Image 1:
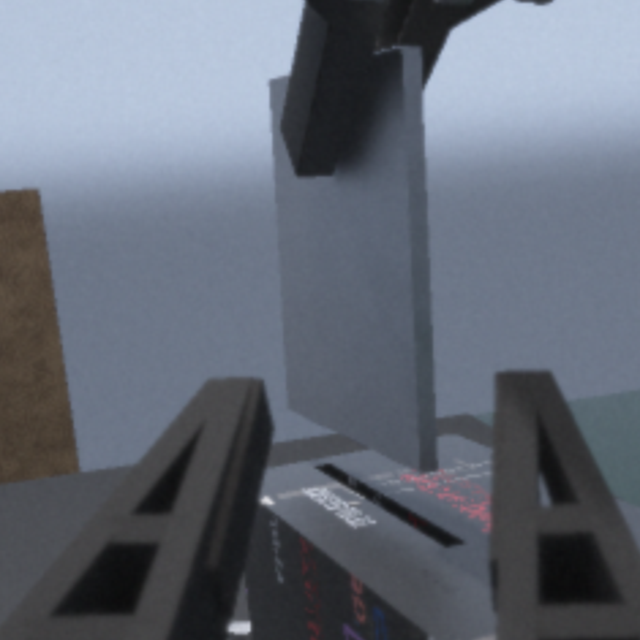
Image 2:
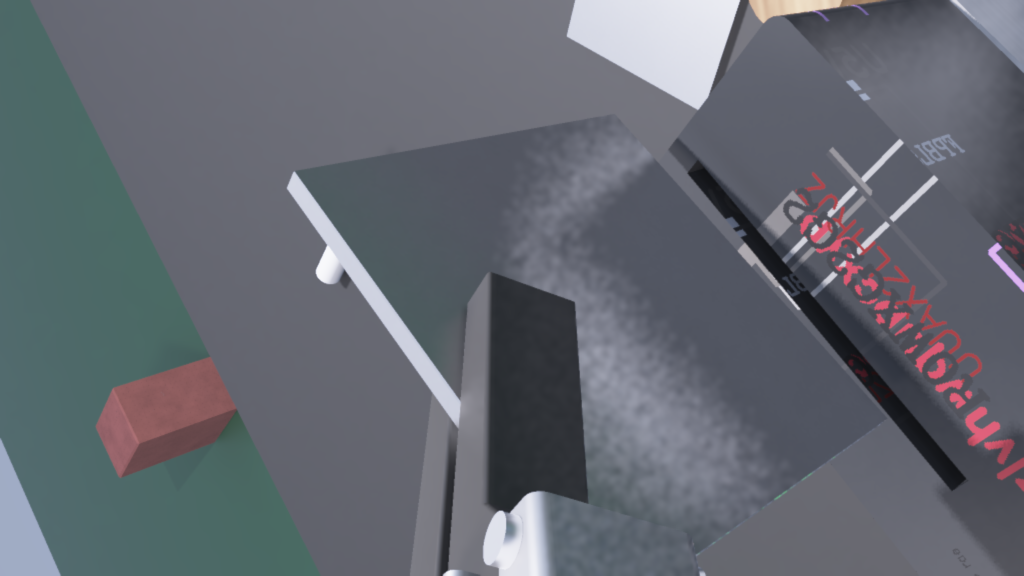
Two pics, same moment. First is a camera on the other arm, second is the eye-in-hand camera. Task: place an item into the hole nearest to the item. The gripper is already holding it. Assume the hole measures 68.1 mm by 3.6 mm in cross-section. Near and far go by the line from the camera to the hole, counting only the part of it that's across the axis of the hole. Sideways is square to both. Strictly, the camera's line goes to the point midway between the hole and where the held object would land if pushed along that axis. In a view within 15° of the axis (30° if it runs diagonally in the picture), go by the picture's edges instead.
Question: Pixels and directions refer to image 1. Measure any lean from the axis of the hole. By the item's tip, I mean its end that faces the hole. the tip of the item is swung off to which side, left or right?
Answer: left
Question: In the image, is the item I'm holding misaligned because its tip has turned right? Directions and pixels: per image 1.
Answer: No
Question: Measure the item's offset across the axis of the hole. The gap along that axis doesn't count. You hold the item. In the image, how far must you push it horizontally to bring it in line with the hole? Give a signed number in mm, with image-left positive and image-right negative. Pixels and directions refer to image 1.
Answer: -3 mm
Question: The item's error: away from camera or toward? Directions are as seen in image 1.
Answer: Away from the camera.
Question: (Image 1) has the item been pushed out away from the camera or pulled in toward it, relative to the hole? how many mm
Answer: pushed out away from the camera, 13 mm
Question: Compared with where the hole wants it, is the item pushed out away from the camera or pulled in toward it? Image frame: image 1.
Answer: Pushed out
